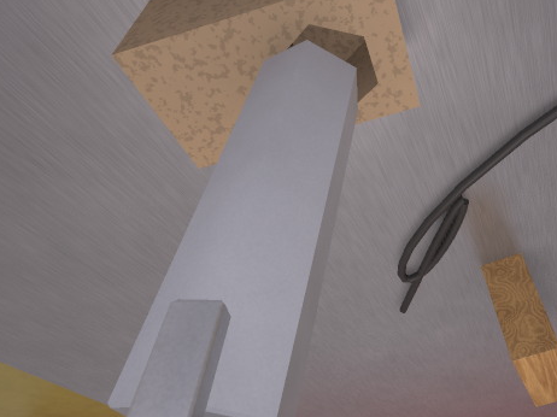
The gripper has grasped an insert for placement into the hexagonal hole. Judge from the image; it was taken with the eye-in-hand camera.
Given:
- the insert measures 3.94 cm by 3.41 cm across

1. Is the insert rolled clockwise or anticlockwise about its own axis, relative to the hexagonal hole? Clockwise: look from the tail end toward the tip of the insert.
clockwise
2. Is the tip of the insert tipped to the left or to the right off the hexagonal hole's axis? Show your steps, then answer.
Tip at (313, 85)
50 mm back along its center line: (282, 183)
If it were straight, that would be at (312, 170)
The difference has a component of 31.8 px to the left
At about 3.31 px/mm, that's 31.8 / 3.31 = 9.6 mm
Its tail end leans asin(9.6 / 50) = 11° that way, so its tip points to the right
So: right
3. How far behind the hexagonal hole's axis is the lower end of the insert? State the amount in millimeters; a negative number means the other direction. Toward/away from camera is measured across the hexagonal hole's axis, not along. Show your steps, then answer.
Tip at (313, 85), hexagonal hole at (328, 73)
Gap along the axis ≈ 5.7 mm
Pushed straight in, it lands at (313, 77)
Its miss has a component of 4.5 px away from the viewer
Scale that way ≈ 2.32 px/mm
Offset = 4.5 / 2.32 = 1.9 mm
So: 1.9
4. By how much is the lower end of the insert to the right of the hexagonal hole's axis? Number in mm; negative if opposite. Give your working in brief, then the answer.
Tip at (313, 85), hexagonal hole at (328, 73)
Gap along the axis ≈ 5.7 mm
Pushed straight in, it lands at (313, 77)
Its miss has a component of 14.8 px to the left
Scale that way ≈ 2.58 px/mm
Offset = 14.8 / 2.58 = 5.7 mm
So: -5.7
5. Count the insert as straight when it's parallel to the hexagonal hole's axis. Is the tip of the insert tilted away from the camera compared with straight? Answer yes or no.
no
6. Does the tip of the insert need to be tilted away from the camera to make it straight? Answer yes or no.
yes
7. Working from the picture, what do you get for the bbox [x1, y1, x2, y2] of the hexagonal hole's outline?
[277, 25, 376, 114]
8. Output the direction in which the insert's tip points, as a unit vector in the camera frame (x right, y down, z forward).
[0.09, -0.78, 0.62]
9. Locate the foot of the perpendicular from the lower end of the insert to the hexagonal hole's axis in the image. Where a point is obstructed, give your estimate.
(328, 81)
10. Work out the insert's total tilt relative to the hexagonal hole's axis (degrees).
13
